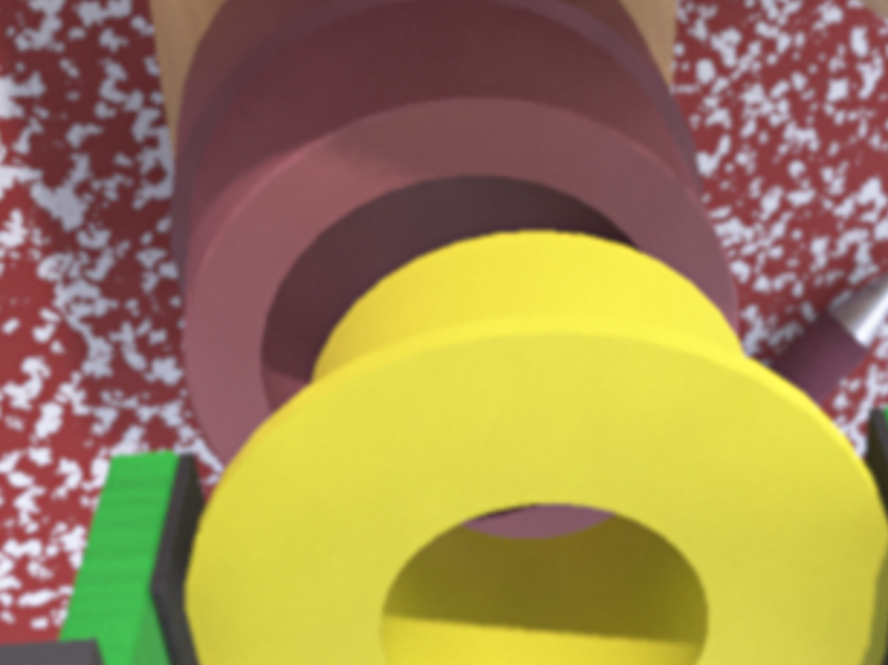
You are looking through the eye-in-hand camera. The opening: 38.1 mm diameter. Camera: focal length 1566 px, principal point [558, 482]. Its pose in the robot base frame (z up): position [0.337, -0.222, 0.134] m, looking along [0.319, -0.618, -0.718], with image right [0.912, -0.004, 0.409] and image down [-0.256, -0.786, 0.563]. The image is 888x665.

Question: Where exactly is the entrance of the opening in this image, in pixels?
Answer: [468, 361]
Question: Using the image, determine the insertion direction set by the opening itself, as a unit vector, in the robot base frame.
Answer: [0.26, -0.01, -0.96]
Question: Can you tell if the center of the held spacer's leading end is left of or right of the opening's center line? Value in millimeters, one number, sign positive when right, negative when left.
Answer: 4
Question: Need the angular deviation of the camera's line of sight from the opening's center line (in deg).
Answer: 34 degrees
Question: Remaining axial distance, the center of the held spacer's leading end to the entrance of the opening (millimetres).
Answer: 17 mm
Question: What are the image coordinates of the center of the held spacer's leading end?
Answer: [532, 430]
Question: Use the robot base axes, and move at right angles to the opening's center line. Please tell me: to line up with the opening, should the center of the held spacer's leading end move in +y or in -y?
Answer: -y
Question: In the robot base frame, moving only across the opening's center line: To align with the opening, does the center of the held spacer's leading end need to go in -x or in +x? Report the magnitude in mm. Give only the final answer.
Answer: -x, 3 mm
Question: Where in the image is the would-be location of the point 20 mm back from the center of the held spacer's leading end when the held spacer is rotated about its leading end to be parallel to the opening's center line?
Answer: [570, 588]
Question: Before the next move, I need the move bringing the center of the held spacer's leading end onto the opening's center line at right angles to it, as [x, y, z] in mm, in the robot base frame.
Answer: [-3.5, -4.0, -0.9]
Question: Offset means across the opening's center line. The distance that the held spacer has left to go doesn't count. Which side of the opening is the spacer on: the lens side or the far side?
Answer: the lens side
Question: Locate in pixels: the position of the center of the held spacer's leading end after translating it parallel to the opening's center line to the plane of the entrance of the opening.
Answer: [505, 321]
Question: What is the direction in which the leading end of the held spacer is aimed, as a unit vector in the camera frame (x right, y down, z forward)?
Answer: [-0.05, -0.61, 0.79]
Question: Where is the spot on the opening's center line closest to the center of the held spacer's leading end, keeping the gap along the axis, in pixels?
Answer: [490, 472]
